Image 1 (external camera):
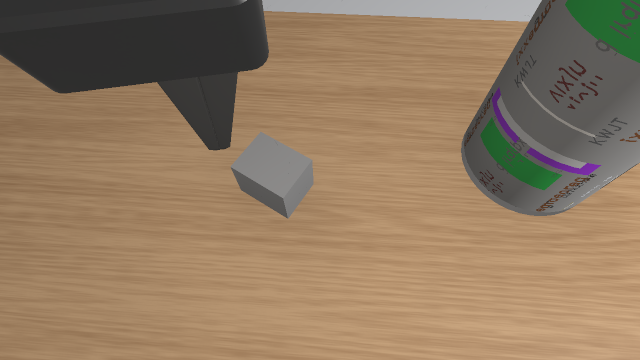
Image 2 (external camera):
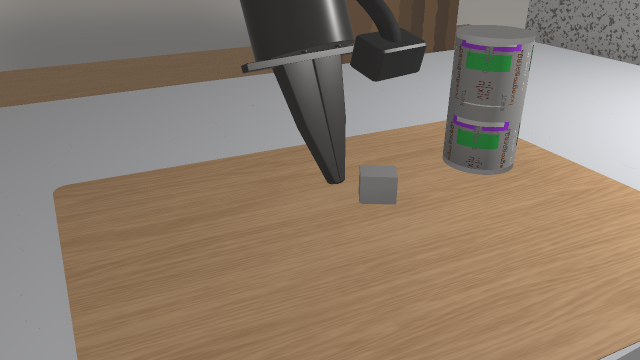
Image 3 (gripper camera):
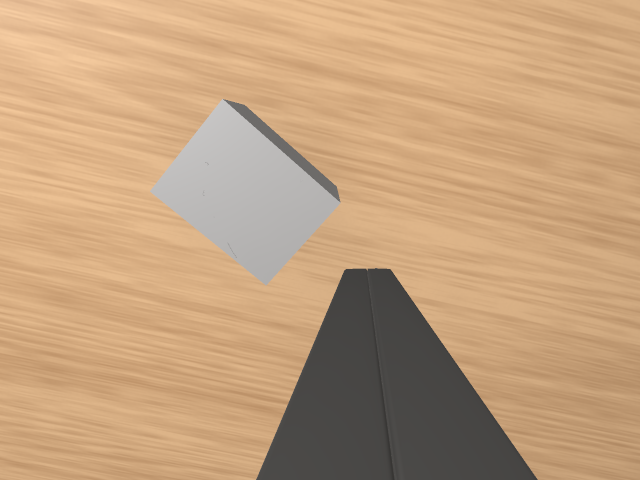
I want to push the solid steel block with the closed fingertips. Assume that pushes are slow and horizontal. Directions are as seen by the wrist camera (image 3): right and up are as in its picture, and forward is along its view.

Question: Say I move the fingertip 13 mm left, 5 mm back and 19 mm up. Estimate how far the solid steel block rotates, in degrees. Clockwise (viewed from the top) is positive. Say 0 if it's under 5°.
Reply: -10

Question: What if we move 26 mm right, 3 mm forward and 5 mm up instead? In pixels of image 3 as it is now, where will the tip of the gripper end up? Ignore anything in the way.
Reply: [471, 260]
